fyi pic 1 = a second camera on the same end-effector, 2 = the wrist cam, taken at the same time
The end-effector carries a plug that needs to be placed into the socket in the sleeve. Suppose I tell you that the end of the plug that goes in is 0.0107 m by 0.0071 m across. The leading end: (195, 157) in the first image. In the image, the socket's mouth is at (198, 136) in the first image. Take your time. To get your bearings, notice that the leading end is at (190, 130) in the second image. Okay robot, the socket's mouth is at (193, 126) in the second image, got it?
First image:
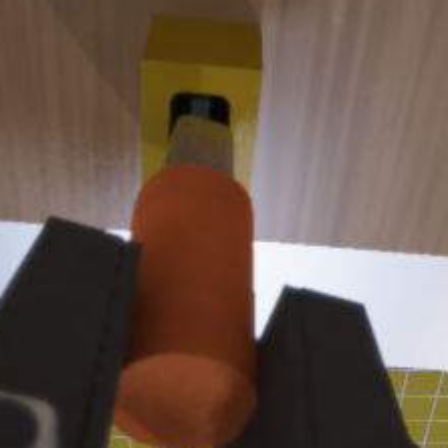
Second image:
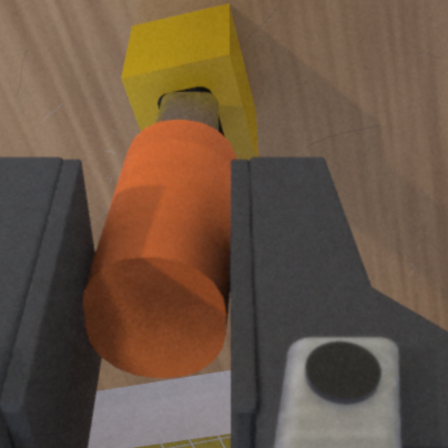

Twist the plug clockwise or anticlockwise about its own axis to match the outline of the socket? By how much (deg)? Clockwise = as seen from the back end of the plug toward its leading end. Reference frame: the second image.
Anticlockwise, 13 deg
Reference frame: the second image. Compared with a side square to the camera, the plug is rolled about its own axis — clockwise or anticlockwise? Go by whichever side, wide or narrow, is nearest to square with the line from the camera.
Anticlockwise
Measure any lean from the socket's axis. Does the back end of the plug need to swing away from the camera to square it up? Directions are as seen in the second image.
Yes
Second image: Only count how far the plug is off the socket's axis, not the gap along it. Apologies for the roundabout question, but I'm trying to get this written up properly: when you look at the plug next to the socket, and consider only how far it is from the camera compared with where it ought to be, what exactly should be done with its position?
Move it farther from the camera
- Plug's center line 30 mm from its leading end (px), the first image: (185, 340)
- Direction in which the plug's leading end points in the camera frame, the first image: [-0.01, -0.76, 0.65]
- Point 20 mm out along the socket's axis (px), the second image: (187, 221)
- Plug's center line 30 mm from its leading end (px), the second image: (164, 269)
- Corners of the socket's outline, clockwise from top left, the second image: (154, 95), (209, 83), (229, 154), (177, 165)
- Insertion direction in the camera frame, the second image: [0.00, -0.67, 0.74]
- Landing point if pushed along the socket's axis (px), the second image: (191, 118)
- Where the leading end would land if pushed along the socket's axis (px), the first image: (197, 145)
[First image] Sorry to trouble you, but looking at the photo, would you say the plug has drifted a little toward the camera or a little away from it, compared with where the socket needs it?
away
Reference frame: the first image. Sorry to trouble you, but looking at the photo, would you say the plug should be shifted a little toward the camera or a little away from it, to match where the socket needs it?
toward
